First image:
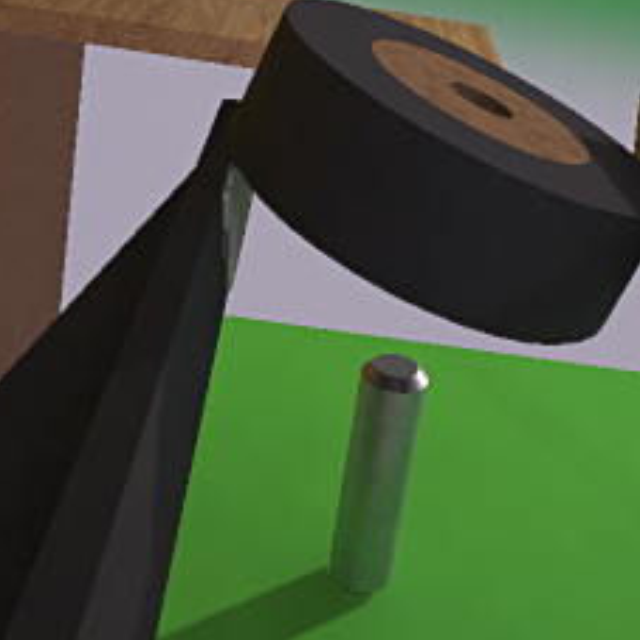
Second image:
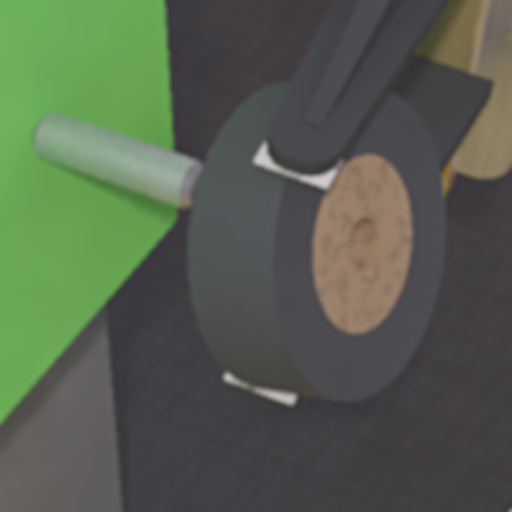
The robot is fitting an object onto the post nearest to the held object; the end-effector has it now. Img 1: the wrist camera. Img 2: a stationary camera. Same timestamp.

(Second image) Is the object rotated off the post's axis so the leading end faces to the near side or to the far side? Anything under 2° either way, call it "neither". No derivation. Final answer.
Far side

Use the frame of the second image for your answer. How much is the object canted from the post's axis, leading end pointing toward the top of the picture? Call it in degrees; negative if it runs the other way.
-11

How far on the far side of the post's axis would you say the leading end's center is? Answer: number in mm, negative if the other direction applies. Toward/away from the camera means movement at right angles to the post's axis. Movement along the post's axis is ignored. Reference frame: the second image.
-3
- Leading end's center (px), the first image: (416, 221)
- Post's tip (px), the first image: (396, 365)
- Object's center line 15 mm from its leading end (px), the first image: (473, 114)
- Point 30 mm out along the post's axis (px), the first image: (437, 133)
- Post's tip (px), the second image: (198, 187)
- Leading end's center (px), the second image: (277, 234)
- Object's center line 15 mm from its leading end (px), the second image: (353, 242)
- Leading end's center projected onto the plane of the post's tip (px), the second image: (186, 202)
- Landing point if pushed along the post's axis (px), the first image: (394, 349)

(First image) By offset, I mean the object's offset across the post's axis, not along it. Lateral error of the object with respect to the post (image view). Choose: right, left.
Left

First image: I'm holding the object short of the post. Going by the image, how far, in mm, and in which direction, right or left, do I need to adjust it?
1 mm, right
